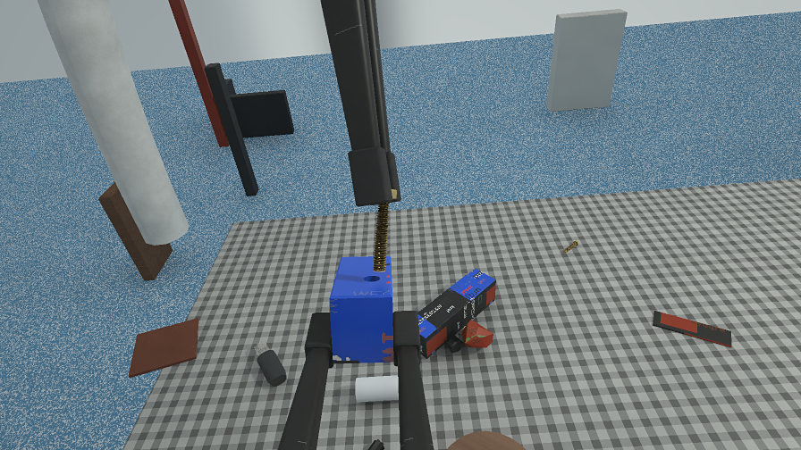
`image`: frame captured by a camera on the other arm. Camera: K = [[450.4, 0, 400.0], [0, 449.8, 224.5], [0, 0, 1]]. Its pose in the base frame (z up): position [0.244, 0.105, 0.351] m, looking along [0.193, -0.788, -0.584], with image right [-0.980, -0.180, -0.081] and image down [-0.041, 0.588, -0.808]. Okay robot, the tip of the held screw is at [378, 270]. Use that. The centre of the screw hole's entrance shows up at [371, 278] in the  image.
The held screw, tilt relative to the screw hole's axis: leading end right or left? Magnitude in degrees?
left, 6 deg

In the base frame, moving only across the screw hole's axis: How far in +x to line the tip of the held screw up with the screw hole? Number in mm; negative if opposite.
2.6

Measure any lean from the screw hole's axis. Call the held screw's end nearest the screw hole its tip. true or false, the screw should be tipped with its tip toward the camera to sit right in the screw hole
false

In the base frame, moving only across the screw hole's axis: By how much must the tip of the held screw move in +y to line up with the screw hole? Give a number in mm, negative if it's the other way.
-1.0

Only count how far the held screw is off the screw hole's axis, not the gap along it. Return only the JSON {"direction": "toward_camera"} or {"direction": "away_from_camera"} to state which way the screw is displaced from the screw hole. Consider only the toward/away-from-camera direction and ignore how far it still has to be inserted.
{"direction": "toward_camera"}

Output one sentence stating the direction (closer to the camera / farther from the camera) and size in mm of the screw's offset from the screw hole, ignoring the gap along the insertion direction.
The screw is 1.7 mm closer to the camera.

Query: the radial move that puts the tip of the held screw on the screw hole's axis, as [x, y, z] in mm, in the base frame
[2.6, -1.0, -0.4]

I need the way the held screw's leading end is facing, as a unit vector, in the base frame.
[0.05, 0.54, -0.84]

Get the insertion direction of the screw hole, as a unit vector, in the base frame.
[0.00, 0.35, -0.93]

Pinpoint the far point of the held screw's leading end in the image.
[378, 269]

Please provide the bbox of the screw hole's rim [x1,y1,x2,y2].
[363, 275, 379, 281]

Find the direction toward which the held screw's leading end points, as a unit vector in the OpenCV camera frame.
[-0.07, 0.99, 0.08]

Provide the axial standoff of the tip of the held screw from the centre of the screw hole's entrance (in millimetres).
3.1 mm

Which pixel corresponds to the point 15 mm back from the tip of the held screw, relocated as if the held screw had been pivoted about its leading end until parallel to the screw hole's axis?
[377, 222]

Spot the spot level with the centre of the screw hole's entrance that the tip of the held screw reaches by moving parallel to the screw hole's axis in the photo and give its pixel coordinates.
[379, 280]

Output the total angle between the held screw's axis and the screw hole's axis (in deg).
12 deg
